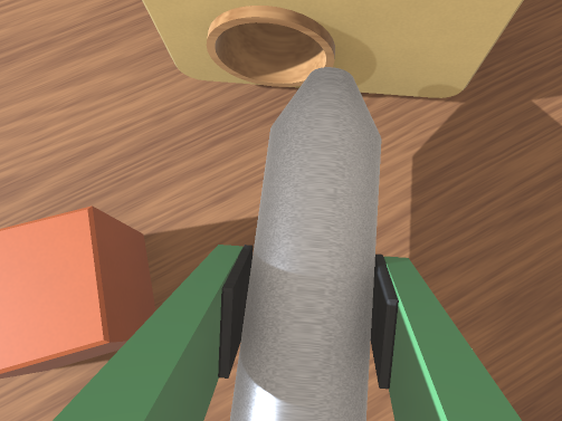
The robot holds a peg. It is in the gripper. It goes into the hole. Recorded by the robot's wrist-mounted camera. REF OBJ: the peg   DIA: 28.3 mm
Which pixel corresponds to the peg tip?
[331, 78]

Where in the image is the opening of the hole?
[271, 56]

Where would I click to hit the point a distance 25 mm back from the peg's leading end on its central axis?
[322, 167]

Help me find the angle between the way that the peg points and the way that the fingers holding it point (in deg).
62

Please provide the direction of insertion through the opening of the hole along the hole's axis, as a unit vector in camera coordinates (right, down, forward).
[0.06, -0.94, 0.33]

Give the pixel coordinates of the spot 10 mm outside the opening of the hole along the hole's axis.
[267, 89]

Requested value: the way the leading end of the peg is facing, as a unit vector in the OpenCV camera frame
[0.09, -0.94, 0.33]

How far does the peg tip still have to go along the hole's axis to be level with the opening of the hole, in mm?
5.7 mm

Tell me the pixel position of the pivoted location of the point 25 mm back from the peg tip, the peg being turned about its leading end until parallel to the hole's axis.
[325, 167]

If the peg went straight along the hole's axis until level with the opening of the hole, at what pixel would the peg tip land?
[332, 60]

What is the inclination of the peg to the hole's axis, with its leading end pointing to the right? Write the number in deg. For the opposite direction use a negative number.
1

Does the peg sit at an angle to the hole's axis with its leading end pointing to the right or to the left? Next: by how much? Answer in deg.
1° right

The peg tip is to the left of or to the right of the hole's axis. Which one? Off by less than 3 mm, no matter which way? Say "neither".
right

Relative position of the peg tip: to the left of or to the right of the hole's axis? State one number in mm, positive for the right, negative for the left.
16.6

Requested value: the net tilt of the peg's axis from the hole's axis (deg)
1
